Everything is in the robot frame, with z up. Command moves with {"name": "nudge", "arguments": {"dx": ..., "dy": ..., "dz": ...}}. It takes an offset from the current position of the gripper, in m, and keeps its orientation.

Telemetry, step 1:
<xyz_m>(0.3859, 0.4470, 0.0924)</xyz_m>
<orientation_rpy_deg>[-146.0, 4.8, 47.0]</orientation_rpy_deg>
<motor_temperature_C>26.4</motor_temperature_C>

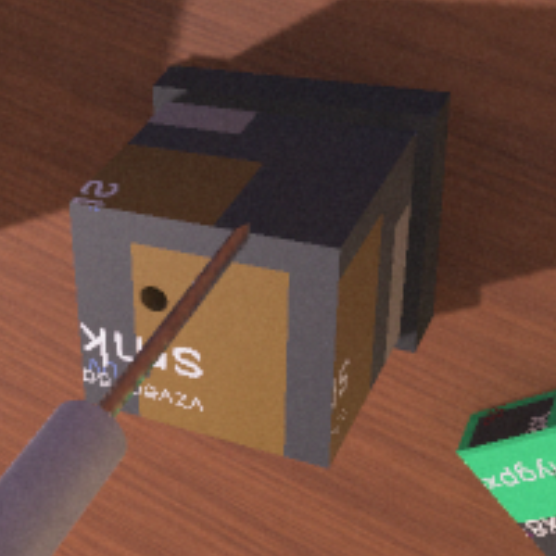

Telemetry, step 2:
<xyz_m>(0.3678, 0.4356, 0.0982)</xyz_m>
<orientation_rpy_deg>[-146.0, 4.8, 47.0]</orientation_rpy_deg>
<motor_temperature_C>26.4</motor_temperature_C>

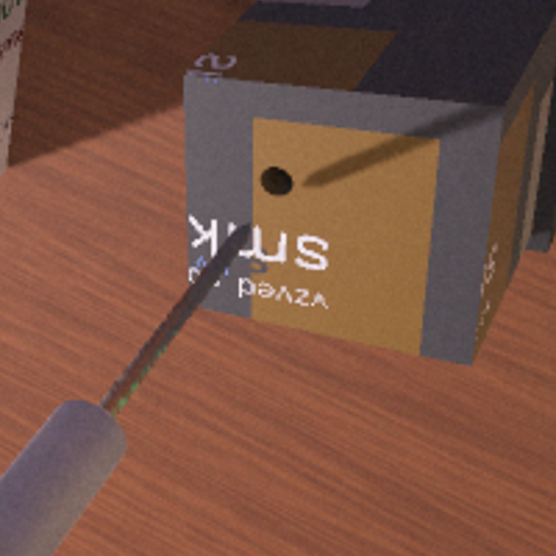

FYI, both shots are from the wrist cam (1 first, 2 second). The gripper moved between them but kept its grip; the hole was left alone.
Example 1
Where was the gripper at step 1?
(0.3859, 0.4470, 0.0924)
